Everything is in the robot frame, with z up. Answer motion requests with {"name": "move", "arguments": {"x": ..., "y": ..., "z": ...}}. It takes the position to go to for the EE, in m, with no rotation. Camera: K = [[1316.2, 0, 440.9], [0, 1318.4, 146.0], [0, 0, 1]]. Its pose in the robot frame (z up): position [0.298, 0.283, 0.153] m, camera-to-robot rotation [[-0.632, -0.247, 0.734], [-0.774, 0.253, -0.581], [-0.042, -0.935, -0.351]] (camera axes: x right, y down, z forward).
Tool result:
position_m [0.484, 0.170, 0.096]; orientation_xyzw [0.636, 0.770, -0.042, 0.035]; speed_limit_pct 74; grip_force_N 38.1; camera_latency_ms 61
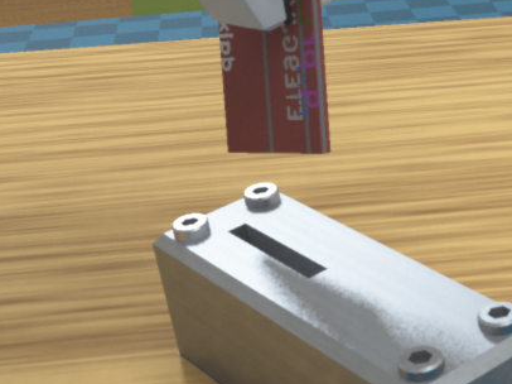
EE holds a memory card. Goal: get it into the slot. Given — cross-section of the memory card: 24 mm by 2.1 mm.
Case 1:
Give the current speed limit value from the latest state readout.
74%

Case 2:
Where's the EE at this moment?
[0.484, 0.170, 0.096]
